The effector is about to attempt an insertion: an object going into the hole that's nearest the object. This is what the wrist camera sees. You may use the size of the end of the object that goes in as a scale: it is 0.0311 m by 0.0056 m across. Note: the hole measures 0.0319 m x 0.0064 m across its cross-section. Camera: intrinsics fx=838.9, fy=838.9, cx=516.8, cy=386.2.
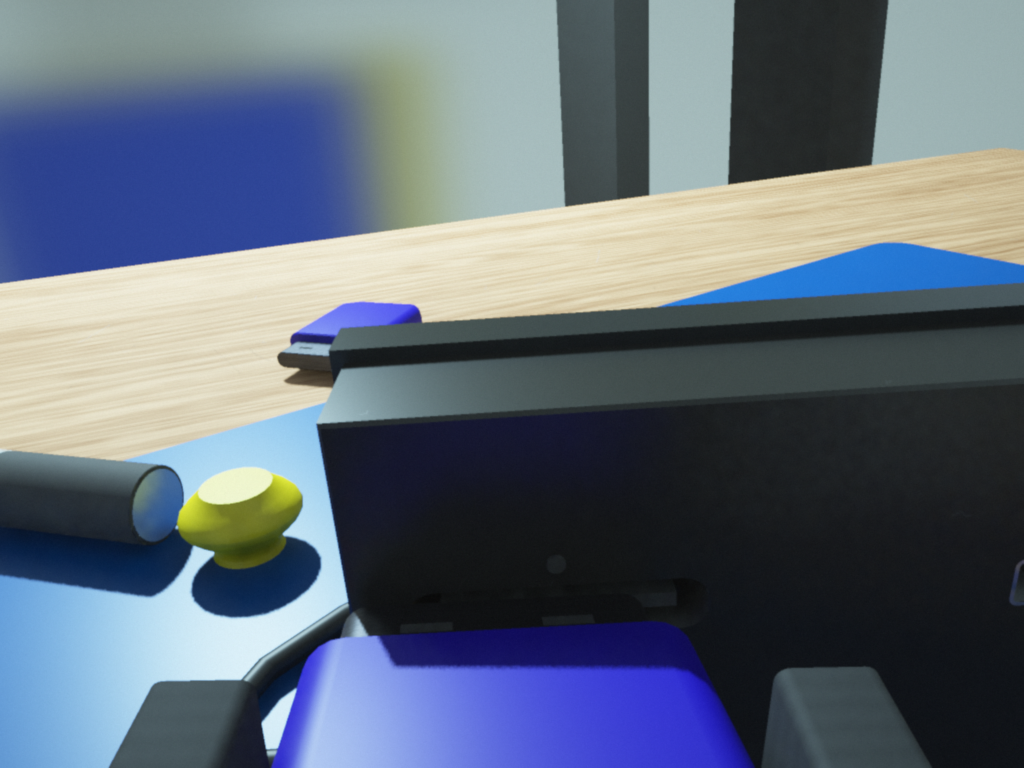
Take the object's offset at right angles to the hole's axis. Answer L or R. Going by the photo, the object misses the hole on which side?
L
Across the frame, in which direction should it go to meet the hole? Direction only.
right
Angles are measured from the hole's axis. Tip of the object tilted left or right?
Left
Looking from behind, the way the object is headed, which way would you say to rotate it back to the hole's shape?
Counterclockwise.
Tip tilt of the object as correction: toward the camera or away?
As correction, the tip should be tilted 10° toward the camera.
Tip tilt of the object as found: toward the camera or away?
As found, the tip is tilted 10° away from the camera.
